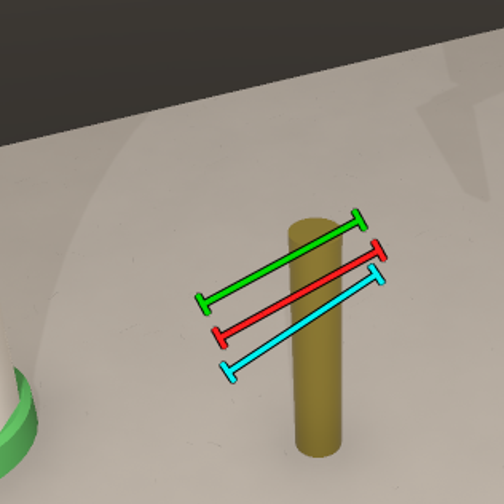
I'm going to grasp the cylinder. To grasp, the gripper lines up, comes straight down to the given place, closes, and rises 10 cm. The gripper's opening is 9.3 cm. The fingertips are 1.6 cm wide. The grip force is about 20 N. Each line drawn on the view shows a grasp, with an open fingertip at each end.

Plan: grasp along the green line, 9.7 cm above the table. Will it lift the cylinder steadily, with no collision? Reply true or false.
false
